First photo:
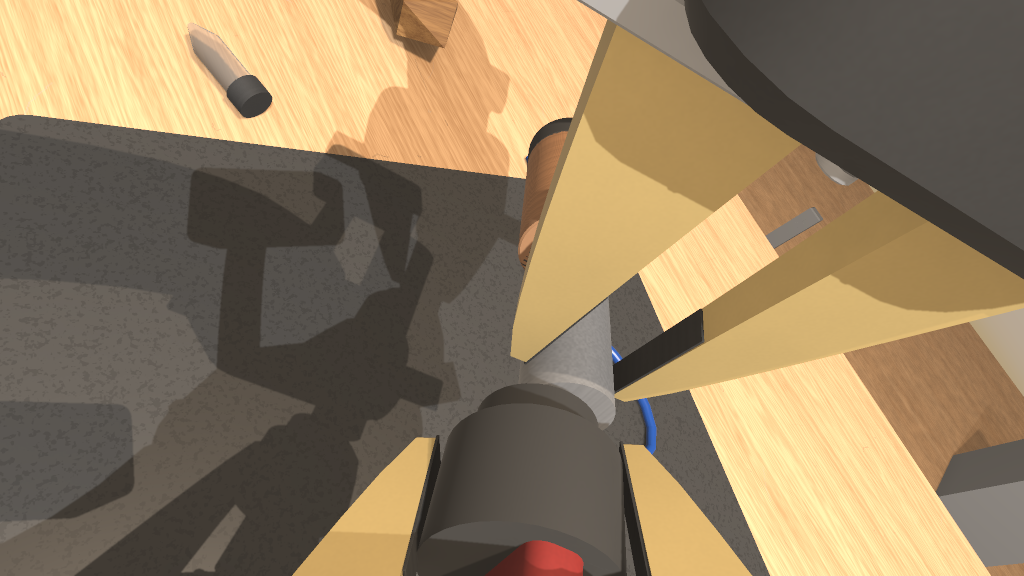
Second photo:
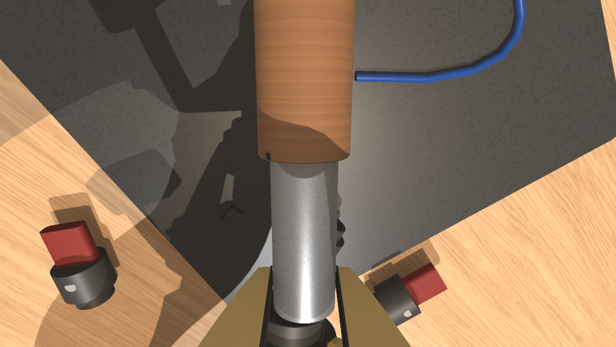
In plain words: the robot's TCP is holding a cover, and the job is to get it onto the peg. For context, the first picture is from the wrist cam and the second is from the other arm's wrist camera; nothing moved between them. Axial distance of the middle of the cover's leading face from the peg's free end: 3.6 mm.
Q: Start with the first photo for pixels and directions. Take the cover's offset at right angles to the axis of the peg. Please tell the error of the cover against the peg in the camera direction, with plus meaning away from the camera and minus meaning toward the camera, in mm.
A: +0.7 mm
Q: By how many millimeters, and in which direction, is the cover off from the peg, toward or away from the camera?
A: 0.7 mm away from the camera
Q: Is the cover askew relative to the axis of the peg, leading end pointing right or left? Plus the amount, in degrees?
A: right, 2.4°
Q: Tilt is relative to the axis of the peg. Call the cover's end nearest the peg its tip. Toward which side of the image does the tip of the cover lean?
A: Right
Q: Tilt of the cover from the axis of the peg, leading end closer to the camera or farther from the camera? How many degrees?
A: farther, 7.6°
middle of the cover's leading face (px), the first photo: (536, 425)
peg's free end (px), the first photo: (565, 412)
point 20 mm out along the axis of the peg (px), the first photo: (564, 495)
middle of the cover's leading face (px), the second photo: (290, 305)
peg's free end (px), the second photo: (304, 302)
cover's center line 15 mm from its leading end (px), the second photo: (286, 340)
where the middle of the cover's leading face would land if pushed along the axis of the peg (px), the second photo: (290, 296)
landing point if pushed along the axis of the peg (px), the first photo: (537, 412)
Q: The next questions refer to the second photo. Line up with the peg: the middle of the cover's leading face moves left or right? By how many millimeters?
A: right, 5.1 mm
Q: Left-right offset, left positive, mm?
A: 5.1 mm
